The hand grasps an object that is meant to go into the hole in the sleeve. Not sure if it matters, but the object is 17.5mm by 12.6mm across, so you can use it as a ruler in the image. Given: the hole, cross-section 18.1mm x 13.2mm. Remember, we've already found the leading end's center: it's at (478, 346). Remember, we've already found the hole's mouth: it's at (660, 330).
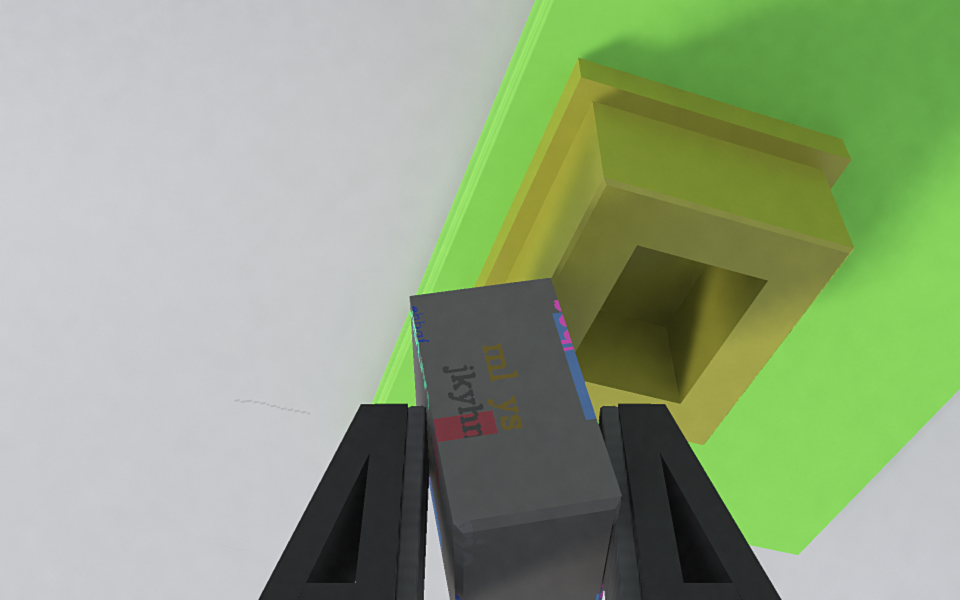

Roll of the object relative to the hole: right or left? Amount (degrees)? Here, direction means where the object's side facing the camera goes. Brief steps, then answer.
Across its leading end, its midline runs from (419, 355) to (537, 338)
Matched to the hole, that would run from (421, 341) to (533, 351)
So it's rolled about 19° left
Answer: Left, 19 degrees
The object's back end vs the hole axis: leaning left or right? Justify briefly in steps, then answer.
Leading end at (478, 346)
20 mm back along its center line: (523, 530)
If it were straight, that would be at (478, 525)
The difference has a component of 43.2 px right
At about 12.38 px/mm, that's 43.2 / 12.38 = 3.5 mm
Its back end leans asin(3.5 / 20) = 10° that way, so its leading end points left
Answer: Right
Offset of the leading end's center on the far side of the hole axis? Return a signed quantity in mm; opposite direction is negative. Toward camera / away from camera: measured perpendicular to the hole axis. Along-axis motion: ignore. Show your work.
Leading end at (478, 346), hole at (660, 330)
Gap along the axis ≈ 2.7 mm
Pushed straight in, it lands at (478, 326)
Its miss has a component of 19.2 px to the near side
Scale that way ≈ 7.4 px/mm
Offset = 19.2 / 7.4 = 2.6 mm
Answer: -2.6
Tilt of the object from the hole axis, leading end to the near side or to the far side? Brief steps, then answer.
If it were straight, the object would be seen about 46° from end-on
It's seen about 50° from end-on
Its back end leans 50 - 46 = 4° to the far side, so its leading end points to the near side
Answer: Near side
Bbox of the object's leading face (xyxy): [415, 278, 541, 408]
